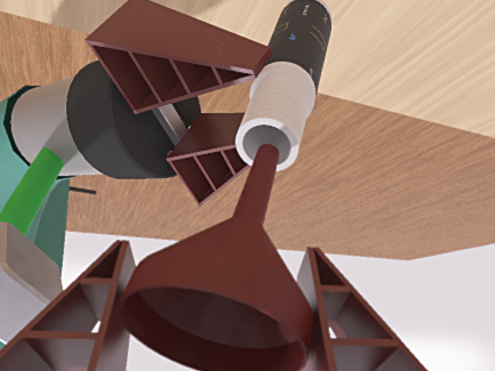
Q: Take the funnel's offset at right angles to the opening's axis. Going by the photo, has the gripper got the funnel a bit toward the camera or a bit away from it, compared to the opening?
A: A bit away from the camera, 1 mm.

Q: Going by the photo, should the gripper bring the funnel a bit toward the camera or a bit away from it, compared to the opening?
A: A bit toward the camera, 1 mm.

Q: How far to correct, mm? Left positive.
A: 1 mm

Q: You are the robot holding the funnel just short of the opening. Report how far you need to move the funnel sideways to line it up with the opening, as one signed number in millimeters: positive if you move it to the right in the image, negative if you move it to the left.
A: -1 mm
